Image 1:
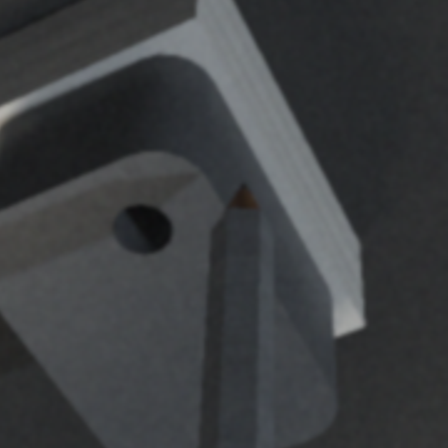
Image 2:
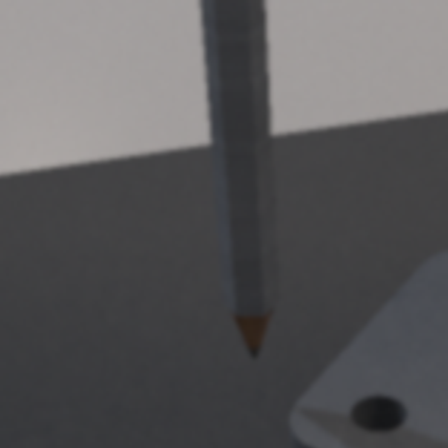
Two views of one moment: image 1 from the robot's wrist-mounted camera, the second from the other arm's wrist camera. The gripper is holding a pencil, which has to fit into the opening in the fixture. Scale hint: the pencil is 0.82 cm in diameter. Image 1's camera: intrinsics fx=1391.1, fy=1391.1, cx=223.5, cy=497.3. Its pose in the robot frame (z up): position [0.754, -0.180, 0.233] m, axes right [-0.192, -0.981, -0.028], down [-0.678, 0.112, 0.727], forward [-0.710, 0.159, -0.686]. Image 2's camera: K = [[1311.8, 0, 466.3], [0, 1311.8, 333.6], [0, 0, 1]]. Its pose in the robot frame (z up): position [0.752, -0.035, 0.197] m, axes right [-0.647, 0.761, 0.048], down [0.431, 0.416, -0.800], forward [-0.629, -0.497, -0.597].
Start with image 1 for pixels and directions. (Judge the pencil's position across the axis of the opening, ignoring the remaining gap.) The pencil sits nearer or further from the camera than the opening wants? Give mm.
Nearer, 13.8 mm.

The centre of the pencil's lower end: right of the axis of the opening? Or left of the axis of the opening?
right

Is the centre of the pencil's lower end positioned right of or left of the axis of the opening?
right

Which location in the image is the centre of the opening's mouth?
(142, 229)

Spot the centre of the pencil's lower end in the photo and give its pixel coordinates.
(244, 185)

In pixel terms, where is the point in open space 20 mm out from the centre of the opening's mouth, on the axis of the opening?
(132, 317)

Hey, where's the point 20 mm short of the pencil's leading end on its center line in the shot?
(241, 277)

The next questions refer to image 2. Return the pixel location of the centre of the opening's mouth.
(378, 413)

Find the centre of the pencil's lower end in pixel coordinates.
(254, 357)

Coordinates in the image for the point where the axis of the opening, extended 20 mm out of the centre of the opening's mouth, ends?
(380, 307)

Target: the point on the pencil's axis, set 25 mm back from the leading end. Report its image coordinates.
(246, 216)

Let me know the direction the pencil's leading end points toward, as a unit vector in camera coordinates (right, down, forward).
[-0.05, 0.80, 0.60]

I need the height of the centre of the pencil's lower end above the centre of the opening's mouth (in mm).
7.3

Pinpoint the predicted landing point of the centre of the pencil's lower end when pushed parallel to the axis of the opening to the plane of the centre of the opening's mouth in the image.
(257, 394)

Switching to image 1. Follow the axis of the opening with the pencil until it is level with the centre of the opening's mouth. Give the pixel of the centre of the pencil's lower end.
(245, 155)

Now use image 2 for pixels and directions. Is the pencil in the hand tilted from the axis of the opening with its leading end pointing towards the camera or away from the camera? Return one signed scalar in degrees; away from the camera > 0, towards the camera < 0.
0.0

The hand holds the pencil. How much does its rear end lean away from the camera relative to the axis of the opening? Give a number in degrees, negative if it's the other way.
0.0

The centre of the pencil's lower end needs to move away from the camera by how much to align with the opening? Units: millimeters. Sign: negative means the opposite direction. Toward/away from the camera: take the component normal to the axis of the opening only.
-5.6

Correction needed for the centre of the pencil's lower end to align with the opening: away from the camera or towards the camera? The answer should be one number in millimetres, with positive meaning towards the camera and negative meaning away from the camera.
5.6
